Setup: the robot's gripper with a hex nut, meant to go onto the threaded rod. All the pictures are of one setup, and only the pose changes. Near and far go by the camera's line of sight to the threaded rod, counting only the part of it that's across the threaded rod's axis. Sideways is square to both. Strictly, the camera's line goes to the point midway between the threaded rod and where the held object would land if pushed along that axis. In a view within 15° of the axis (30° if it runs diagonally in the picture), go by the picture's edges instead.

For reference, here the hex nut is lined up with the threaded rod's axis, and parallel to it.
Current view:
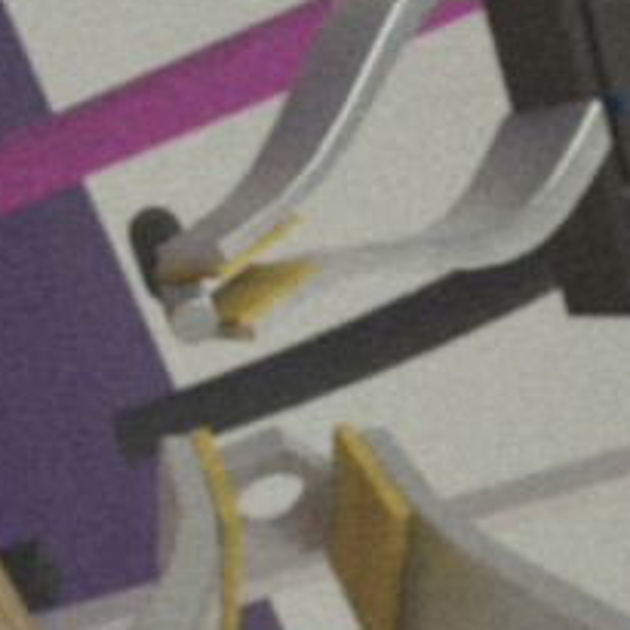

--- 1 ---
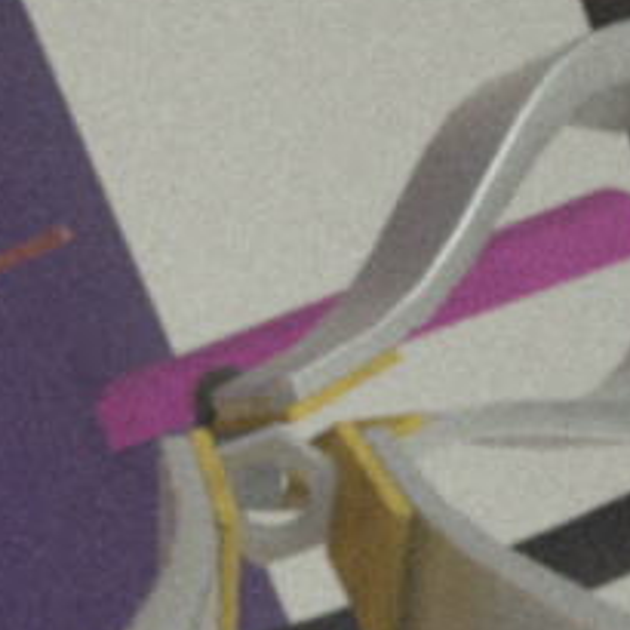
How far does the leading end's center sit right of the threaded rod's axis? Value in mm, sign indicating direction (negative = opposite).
+1.4
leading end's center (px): [270, 486]
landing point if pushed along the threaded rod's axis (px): [265, 472]

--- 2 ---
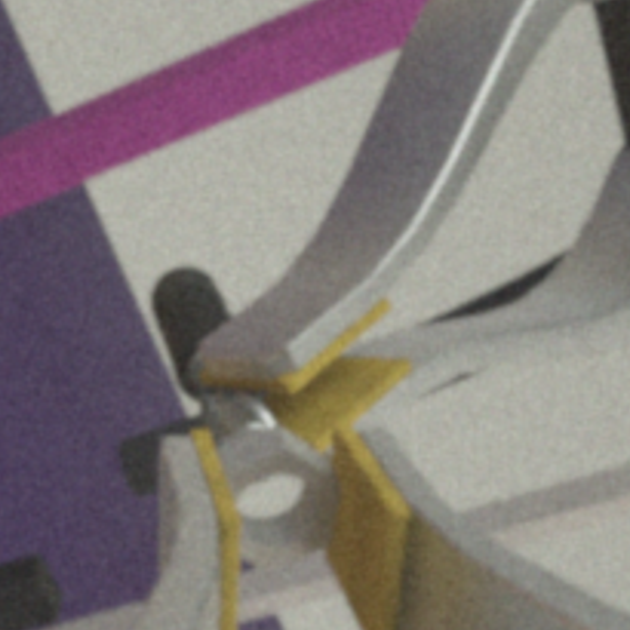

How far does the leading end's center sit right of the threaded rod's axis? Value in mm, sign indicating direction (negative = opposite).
-0.1

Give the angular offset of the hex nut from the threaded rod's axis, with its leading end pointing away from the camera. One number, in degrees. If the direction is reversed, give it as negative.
0
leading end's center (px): [264, 483]
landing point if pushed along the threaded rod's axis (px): [252, 455]

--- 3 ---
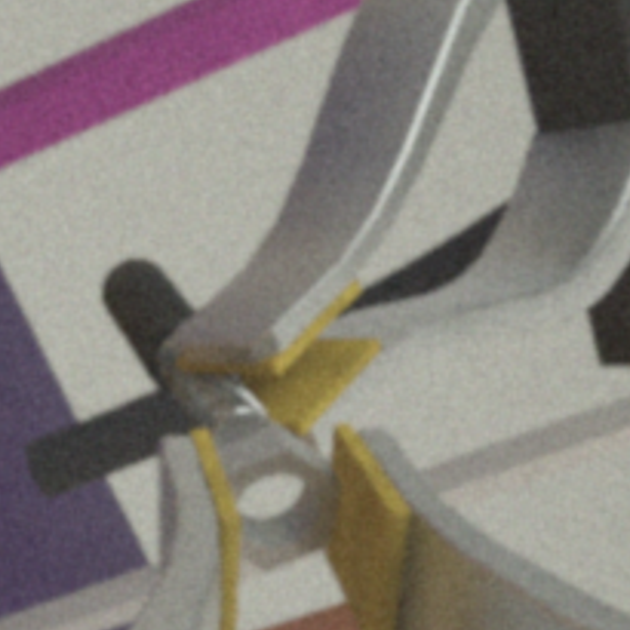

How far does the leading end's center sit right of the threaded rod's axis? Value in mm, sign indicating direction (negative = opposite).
-1.1
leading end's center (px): [263, 483]
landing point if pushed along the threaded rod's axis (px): [241, 451]

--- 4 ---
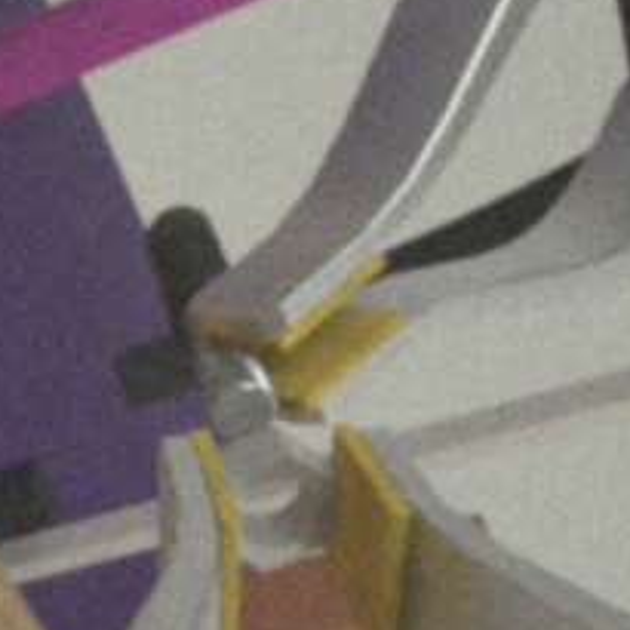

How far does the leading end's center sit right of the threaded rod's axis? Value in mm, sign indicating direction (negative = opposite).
-0.9

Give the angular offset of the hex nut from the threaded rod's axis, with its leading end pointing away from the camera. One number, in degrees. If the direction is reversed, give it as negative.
0
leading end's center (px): [262, 482]
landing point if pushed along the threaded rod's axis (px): [243, 431]

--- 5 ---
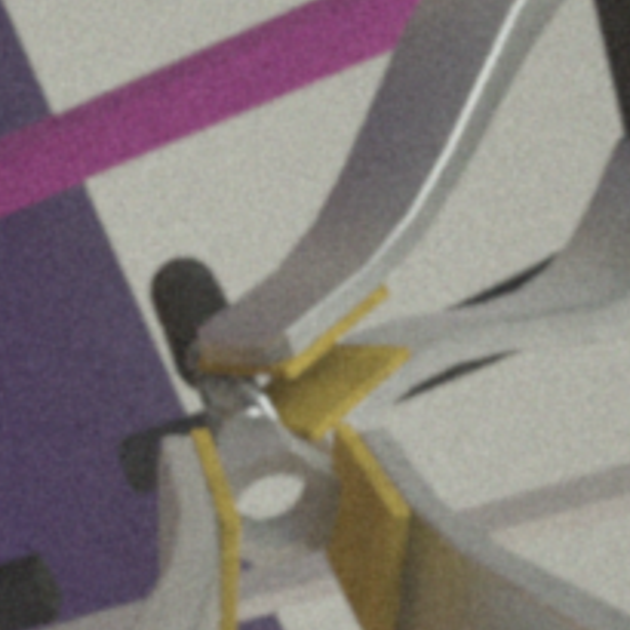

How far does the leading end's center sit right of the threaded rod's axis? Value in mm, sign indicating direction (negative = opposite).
-0.6

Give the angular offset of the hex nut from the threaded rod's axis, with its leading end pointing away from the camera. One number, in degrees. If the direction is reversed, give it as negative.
0
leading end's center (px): [263, 483]
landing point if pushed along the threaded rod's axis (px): [250, 453]

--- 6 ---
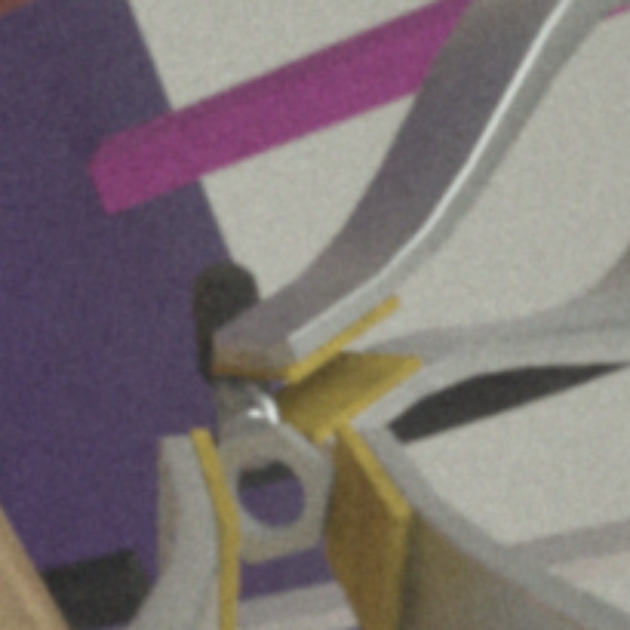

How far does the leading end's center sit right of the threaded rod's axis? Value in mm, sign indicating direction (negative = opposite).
+1.7

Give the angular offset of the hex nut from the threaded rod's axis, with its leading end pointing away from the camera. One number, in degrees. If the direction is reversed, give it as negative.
+21
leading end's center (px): [274, 488]
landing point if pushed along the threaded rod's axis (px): [264, 439]

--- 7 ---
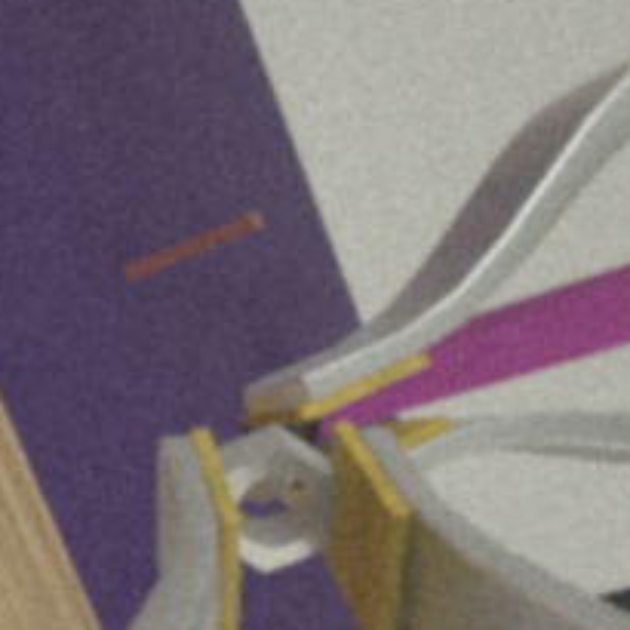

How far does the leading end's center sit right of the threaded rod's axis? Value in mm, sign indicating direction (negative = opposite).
+1.8

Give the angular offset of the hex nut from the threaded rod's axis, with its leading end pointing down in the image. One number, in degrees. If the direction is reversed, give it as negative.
-12
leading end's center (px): [263, 483]
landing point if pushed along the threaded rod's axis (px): [275, 456]
